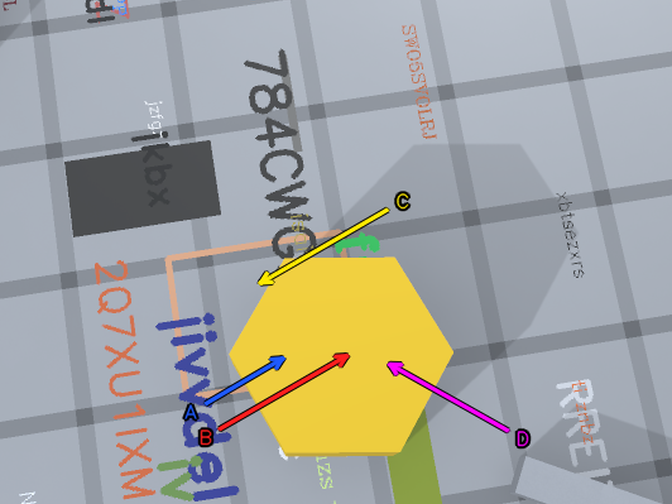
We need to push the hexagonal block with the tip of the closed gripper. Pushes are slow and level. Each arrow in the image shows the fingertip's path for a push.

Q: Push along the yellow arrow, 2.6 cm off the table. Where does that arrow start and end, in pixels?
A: From (386, 210) to (260, 282)

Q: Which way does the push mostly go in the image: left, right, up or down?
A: left

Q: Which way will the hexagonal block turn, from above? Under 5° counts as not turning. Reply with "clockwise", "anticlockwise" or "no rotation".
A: anticlockwise
